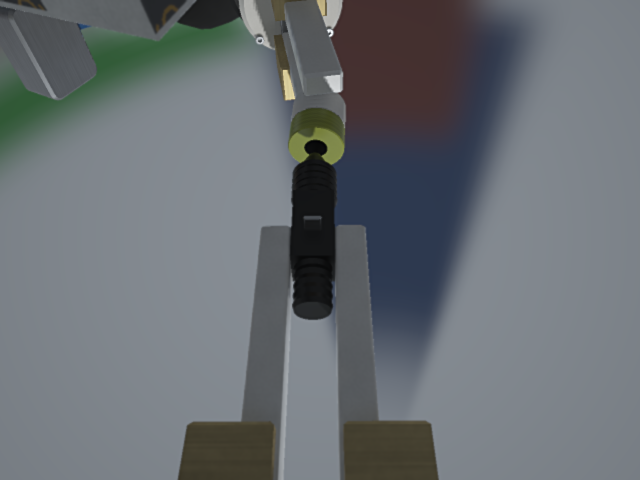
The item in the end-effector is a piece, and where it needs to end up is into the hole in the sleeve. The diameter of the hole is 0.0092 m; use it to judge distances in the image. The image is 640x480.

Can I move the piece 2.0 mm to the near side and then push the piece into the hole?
Not yet. That move goes the wrong way. Tilt the piece's rear end 3° left and 3° to the far side, pivoting on its tip. Move the piece 2.0 mm to the far side. Then slide it straight in.
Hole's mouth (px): [315, 148]
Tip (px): [314, 157]
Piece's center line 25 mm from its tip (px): [314, 207]
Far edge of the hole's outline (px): [315, 156]
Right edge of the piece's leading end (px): [321, 157]
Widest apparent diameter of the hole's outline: 24 px
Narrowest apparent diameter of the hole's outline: 17 px
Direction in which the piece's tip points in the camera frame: [0.00, -0.79, 0.61]
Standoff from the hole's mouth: 6.8 mm
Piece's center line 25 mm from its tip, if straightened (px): [310, 209]
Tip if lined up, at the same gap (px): [314, 161]
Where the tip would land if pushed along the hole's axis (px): [316, 144]
